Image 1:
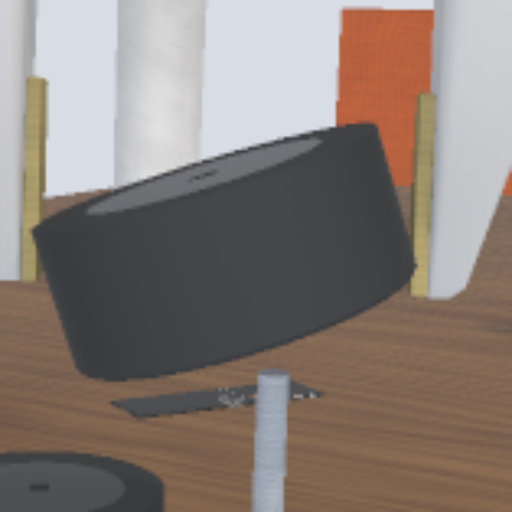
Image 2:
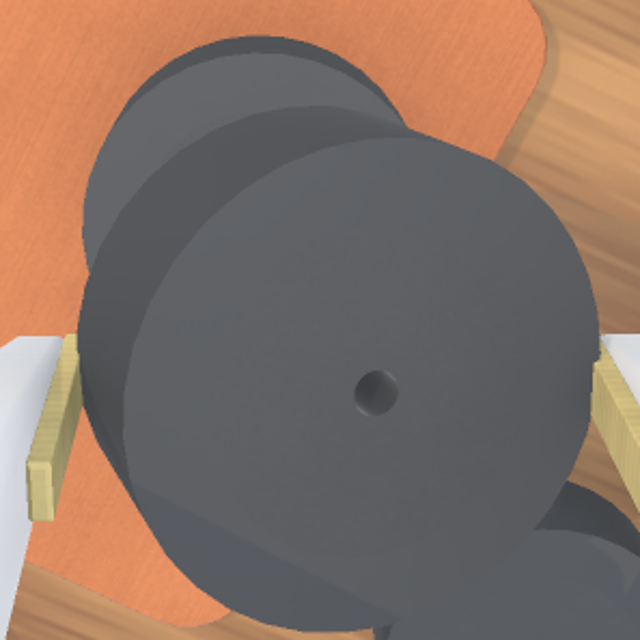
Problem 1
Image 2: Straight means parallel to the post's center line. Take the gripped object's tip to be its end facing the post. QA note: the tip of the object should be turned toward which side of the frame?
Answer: Right
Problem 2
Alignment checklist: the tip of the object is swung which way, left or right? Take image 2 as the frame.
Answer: left
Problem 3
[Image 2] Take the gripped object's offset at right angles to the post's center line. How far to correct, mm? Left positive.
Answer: 4 mm
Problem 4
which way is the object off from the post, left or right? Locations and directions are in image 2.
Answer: right
